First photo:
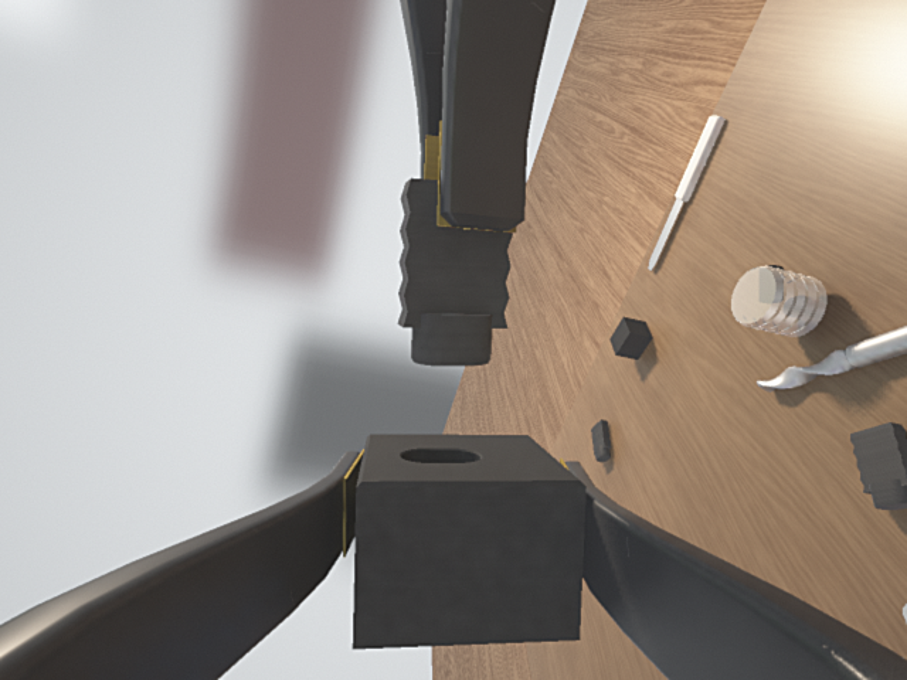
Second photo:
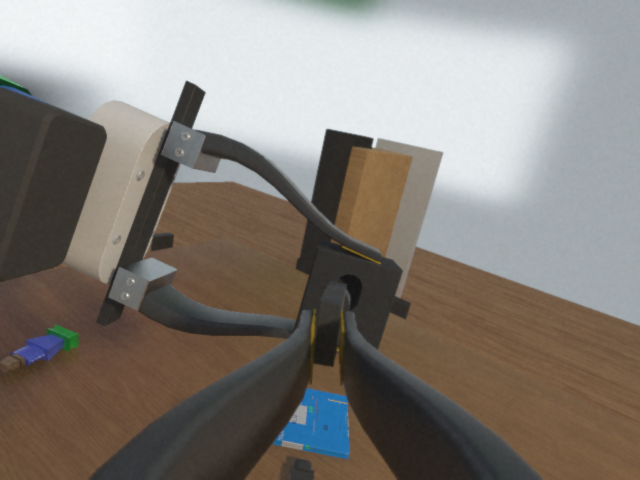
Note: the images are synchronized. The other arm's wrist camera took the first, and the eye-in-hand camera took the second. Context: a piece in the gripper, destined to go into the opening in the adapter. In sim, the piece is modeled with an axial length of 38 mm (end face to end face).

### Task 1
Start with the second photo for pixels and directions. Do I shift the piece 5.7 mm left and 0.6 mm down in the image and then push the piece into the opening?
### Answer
No. That move goes the wrong way. Swing the piece's rear end 5.3° right, pivoting on its tip. Roll it 8.6° clockwise, as seen from its rear end. Shift the piece 5.7 mm right and 0.6 mm down in the image. Then slide it straight in.

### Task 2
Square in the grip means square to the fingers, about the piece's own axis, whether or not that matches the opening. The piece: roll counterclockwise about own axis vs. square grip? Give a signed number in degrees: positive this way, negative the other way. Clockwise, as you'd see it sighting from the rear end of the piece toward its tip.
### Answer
-5.7
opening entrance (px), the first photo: (441, 455)
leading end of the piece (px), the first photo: (451, 361)
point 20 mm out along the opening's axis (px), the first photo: (443, 369)
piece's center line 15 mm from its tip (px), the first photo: (453, 292)
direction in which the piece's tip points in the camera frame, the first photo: [-0.04, 0.99, 0.14]
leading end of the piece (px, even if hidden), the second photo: (335, 305)
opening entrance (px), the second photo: (347, 293)
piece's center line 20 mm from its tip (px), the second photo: (331, 318)
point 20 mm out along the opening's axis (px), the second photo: (348, 305)
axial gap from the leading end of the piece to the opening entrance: 22.3 mm
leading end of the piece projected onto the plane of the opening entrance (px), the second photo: (335, 291)
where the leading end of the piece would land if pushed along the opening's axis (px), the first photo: (447, 462)
